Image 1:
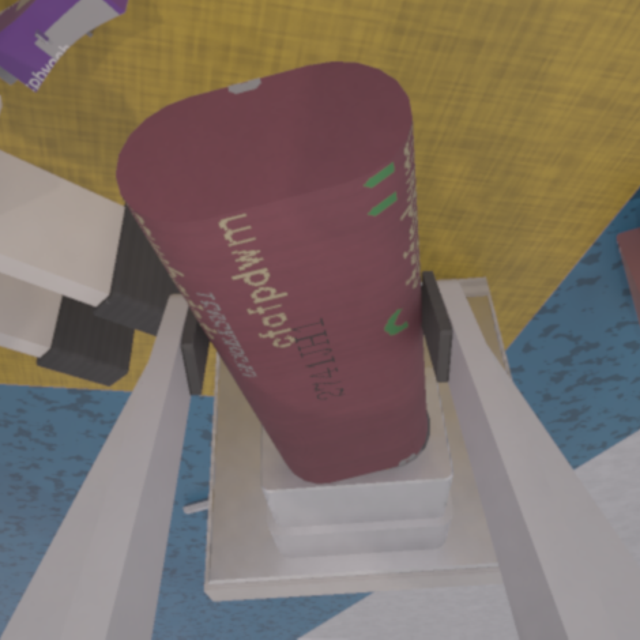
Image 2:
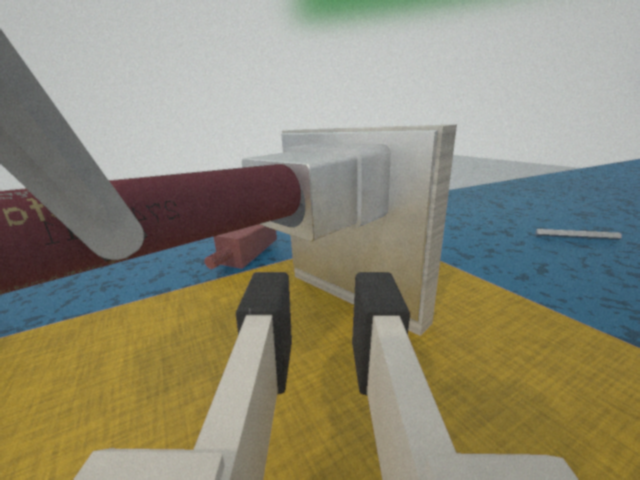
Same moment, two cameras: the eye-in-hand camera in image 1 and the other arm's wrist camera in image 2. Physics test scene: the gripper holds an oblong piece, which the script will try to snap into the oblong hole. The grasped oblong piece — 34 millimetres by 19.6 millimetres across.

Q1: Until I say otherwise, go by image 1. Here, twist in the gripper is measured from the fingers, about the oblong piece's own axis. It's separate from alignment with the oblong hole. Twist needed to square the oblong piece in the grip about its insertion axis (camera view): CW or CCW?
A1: CW

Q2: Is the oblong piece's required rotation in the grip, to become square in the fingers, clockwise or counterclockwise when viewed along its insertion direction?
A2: Clockwise

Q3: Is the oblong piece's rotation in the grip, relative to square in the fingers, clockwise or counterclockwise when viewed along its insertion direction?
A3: Counterclockwise

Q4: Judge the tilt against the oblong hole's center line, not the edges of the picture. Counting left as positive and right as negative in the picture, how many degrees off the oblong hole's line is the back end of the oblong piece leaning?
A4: 5°

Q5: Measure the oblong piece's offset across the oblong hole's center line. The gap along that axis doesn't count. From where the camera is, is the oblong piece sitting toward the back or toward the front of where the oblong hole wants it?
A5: front

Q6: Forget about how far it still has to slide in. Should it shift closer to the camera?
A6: No

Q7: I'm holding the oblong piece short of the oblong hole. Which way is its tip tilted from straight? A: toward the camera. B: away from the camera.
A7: B

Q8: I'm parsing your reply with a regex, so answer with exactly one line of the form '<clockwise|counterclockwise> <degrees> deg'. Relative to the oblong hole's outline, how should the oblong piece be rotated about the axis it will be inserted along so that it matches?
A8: clockwise 8 deg

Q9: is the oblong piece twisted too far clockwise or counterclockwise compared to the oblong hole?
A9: counterclockwise

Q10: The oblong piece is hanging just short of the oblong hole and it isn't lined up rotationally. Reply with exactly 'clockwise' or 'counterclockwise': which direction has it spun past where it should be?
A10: counterclockwise
